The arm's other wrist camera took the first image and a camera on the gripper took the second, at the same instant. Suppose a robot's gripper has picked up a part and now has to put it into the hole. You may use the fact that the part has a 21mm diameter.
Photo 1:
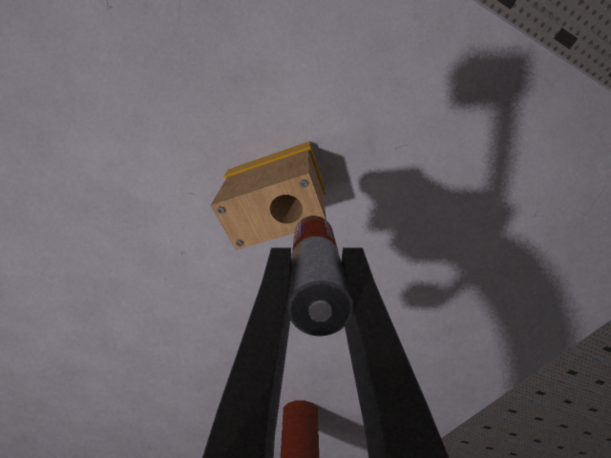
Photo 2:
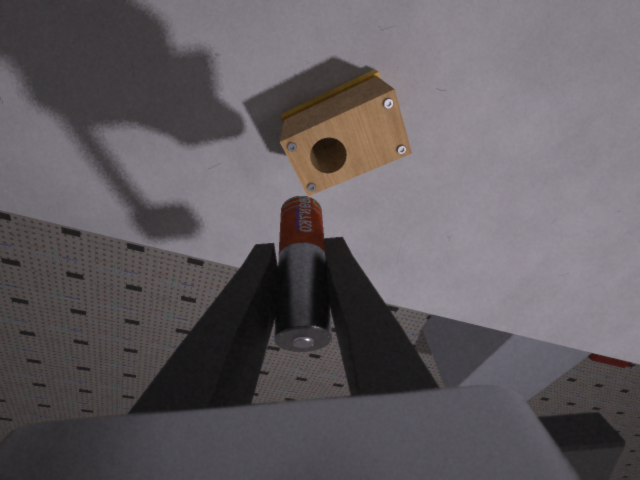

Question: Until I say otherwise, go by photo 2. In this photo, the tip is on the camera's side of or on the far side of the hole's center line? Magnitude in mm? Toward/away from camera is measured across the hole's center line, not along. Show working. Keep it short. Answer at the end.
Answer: Photo 2: tip at (301, 211), hole at (328, 156)
Photo 1: tip at (313, 234), hole at (286, 209)
Let g be the gap along the axis, d the offset away from photo 2's camera, and s the offset to the right in photo 2
s ≈ -17.5 mm
In photo 2 it looks 24.3 mm out along the axis: 0.35 g + 0.93 d + 0.12 s = 24.3
In photo 1 it looks 11.3 mm out along the axis: 0.47 g - 0.88 d + 0.11 s = 11.3
Solving: g = 47.7 mm, d = 10.4 mm
Answer: 10.4 mm to the far side
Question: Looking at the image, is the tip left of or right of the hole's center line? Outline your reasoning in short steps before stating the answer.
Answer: Tip at (301, 211), hole at (328, 156)
Gap along the axis ≈ 47.7 mm
Pushed straight in, it lands at (301, 174)
Its miss has a component of 27.8 px left
Scale that way ≈ 1.59 px/mm
Offset = 27.8 / 1.59 = 17.5 mm
Answer: Left
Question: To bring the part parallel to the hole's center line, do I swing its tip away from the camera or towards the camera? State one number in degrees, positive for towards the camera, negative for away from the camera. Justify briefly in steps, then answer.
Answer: Tip at (301, 211)
50 mm back along its center line: (302, 293)
If it were straight, that would be at (300, 275)
The difference has a component of 20.1 px away from the camera
At about 1.88 px/mm, that's 20.1 / 1.88 = 10.7 mm
Its tail end leans asin(10.7 / 50) = 12° that way, so its tip points towards the camera
Answer: -12
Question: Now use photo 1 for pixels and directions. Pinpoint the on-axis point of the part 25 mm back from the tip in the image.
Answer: (315, 252)
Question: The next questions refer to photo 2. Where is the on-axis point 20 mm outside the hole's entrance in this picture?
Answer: (330, 168)
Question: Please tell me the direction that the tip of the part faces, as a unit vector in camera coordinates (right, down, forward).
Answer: [-0.05, -0.73, 0.68]
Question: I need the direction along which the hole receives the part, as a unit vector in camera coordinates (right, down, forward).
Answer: [-0.04, -0.57, 0.82]
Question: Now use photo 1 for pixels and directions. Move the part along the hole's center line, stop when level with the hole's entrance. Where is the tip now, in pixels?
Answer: (311, 195)
